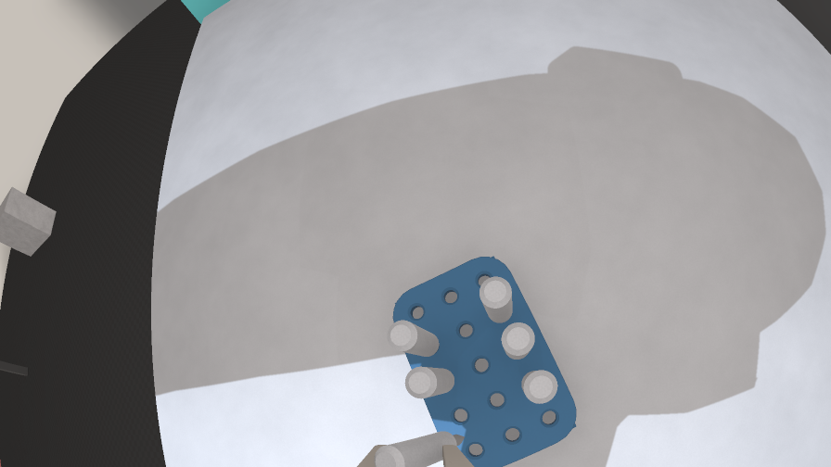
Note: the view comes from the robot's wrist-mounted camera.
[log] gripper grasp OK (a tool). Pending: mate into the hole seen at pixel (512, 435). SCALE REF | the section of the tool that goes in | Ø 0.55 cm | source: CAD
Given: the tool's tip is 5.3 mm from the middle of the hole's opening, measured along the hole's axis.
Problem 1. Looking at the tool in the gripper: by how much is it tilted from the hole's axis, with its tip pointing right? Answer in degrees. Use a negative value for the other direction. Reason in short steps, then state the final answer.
Tip at x=463, y=437
50 mm back along its center line: x=408, y=456
If it were straight, that would be at x=443, y=460
The difference has a component of 37.0 px left
At about 2.8 px/mm, that's 37.0 / 2.8 = 13.2 mm
Its back end leans asin(13.2 / 50) = 15° that way, so its tip points right
Answer: 15
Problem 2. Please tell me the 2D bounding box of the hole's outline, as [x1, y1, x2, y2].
[505, 428, 519, 442]
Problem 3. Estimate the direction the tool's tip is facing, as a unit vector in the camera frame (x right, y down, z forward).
[0.51, 0.34, 0.79]
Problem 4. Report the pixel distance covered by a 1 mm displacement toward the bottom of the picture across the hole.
2.0
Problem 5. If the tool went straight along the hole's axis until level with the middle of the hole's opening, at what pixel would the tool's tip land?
x=465, y=435
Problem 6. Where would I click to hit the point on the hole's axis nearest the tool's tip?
x=512, y=437
